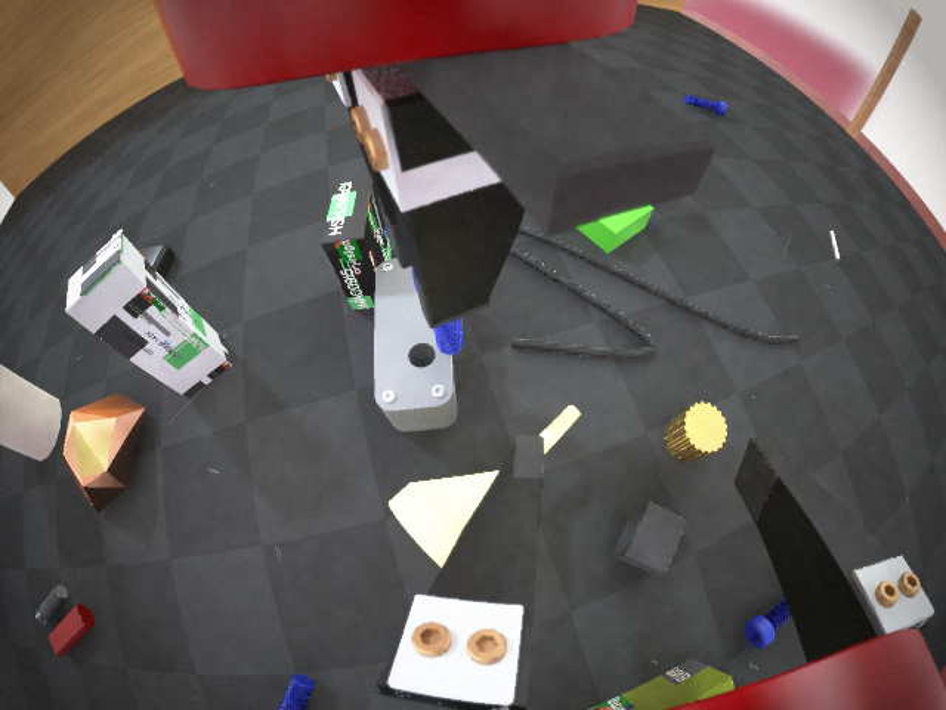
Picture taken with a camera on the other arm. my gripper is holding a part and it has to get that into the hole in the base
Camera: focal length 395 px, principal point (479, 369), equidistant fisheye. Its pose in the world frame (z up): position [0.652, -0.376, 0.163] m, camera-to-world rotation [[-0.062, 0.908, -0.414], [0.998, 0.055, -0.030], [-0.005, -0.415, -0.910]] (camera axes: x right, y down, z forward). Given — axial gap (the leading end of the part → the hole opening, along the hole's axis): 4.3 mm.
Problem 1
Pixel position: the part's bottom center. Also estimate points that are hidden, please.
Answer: (450, 343)
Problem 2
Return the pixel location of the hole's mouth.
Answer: (421, 355)
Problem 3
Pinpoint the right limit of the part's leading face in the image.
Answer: (462, 341)
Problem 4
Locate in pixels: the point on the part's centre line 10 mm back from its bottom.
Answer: (448, 330)
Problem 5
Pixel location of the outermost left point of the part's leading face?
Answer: (437, 346)
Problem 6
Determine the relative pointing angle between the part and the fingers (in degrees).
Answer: 0.6 degrees
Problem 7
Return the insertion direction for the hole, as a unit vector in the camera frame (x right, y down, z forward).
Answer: [0.00, 0.41, 0.91]
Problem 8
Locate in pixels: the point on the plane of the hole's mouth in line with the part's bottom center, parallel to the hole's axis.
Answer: (451, 349)
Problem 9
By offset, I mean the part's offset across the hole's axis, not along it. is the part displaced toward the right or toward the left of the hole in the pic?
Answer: toward the right
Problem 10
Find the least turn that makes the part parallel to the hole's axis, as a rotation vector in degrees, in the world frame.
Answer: [0, -1, 0]
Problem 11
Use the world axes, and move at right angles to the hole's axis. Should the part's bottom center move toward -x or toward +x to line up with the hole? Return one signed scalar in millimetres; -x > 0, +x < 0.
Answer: -3.2
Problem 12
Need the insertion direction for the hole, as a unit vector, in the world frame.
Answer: [0.00, 0.00, -1.00]
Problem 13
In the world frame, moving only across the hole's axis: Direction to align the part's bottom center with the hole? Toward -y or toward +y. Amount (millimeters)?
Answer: -y, 10.9 mm
